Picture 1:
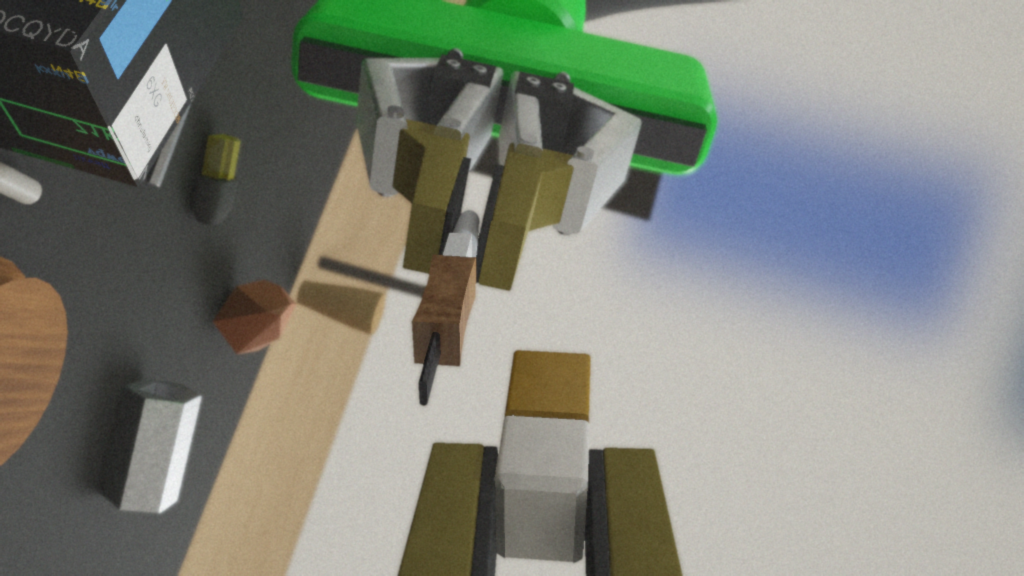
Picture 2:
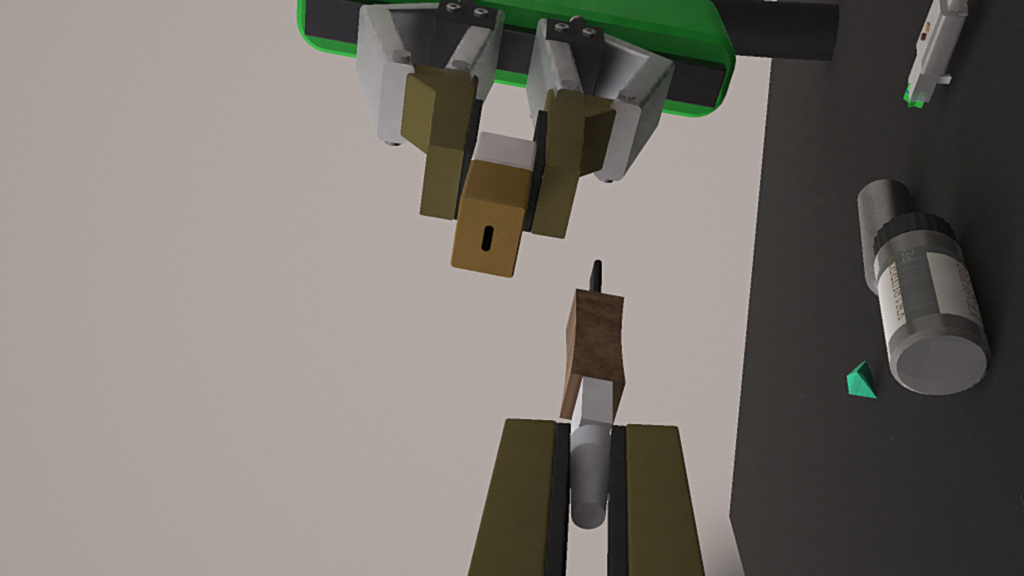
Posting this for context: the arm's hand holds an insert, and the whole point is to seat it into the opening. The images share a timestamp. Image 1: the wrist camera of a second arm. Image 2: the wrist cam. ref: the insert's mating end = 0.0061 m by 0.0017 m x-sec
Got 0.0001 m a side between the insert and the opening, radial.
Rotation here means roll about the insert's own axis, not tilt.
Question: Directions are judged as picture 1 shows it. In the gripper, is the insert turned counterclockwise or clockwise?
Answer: Counterclockwise
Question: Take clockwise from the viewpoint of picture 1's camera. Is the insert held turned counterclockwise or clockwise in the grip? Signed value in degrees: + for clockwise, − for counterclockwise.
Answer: -10.2
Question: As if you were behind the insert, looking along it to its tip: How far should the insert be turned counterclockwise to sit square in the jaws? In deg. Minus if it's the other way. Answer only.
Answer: 10.2
